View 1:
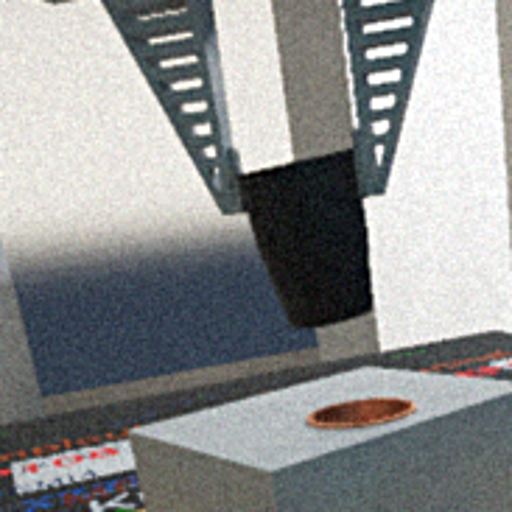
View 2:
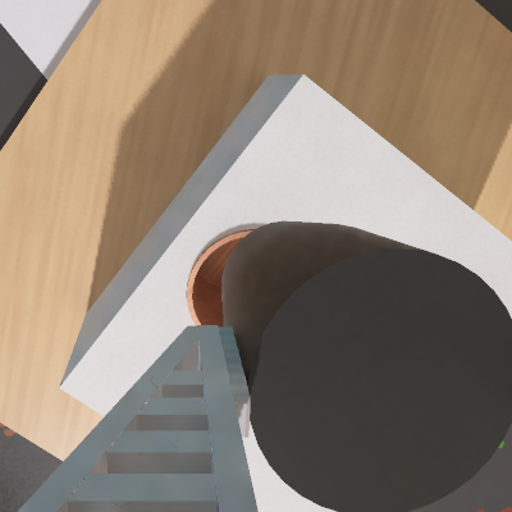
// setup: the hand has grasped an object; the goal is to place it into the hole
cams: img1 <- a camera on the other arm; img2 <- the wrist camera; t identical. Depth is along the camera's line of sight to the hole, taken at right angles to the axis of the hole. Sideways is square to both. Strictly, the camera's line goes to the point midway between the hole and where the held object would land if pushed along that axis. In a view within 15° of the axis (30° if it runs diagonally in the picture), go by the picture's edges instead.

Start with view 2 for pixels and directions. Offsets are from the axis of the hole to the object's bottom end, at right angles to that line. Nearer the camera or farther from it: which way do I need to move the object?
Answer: Farther from it.
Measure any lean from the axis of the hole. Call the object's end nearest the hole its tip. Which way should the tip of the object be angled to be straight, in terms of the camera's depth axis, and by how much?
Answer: Toward the camera, 3°
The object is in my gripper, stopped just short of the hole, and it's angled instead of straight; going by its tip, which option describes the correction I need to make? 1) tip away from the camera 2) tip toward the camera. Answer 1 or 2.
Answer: 2
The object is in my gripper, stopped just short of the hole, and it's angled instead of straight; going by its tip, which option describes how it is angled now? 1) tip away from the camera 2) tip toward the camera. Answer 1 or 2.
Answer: 1
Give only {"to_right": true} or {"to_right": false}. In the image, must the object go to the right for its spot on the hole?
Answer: {"to_right": false}
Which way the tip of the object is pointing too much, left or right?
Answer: It points too much to the left.
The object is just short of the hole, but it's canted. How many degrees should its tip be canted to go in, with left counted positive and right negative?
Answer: -6°
